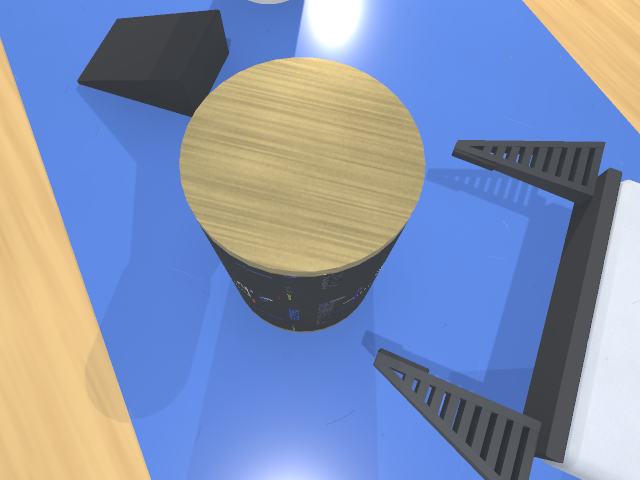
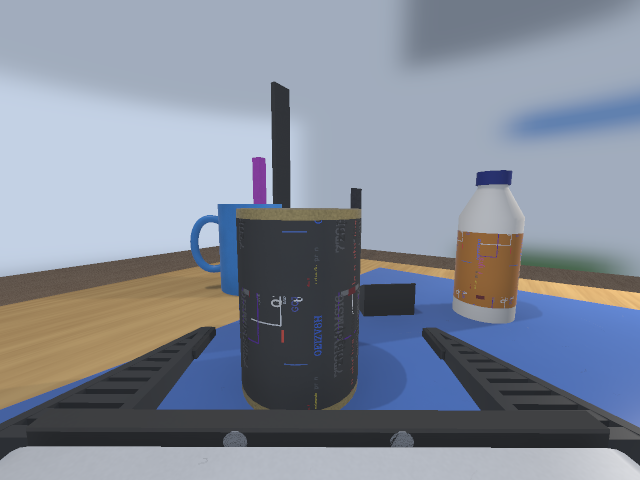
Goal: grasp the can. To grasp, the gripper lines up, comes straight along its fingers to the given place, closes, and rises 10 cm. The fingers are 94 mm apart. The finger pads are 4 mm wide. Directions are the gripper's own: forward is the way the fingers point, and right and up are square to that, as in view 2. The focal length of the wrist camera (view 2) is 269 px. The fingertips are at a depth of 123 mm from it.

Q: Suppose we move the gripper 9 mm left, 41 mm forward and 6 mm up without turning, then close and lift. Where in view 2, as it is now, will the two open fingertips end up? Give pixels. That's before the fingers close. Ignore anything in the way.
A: (227, 290) and (382, 290)

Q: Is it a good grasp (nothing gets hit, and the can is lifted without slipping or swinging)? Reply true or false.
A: true
